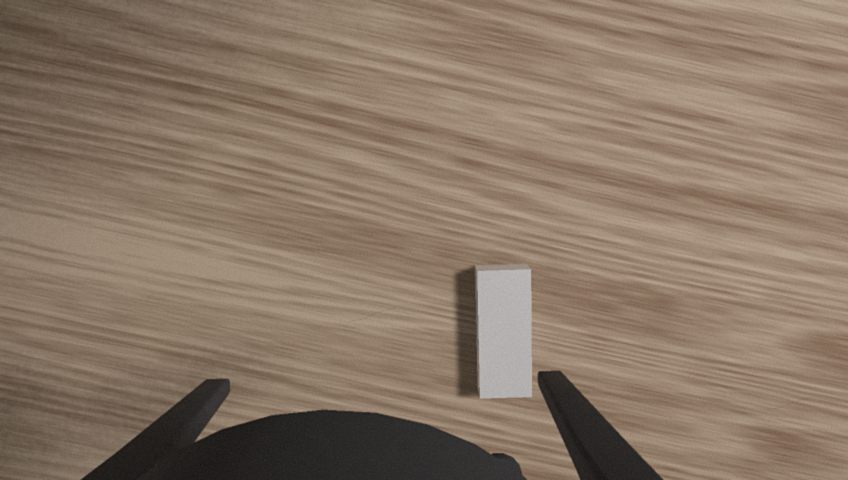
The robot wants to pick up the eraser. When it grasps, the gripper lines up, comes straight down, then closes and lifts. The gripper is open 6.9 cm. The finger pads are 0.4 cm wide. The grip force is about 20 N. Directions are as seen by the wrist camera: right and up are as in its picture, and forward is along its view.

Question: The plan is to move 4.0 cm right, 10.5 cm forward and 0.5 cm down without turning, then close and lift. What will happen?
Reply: The fingers miss it, and close on air.
